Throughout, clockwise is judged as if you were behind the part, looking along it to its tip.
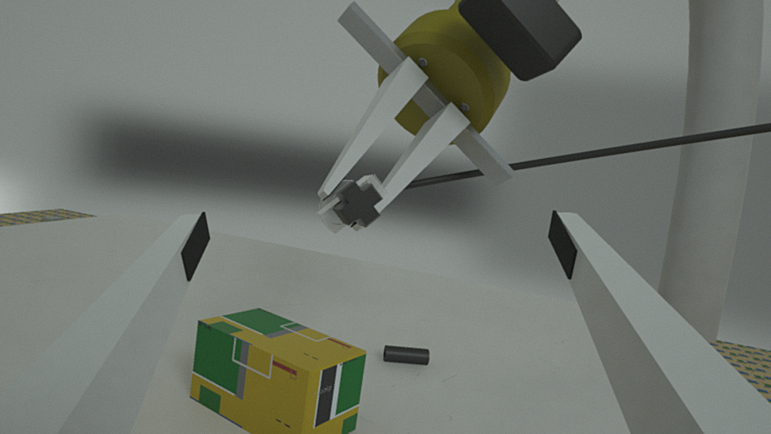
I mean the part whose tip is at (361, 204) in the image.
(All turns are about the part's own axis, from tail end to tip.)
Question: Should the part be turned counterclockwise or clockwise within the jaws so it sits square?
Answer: Clockwise
